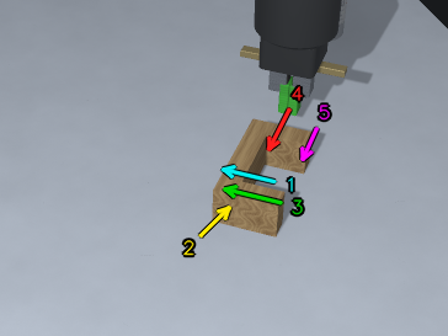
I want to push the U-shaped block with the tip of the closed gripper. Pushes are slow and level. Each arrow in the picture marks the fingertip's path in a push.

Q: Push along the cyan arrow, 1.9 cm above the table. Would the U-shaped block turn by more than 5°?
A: Yes
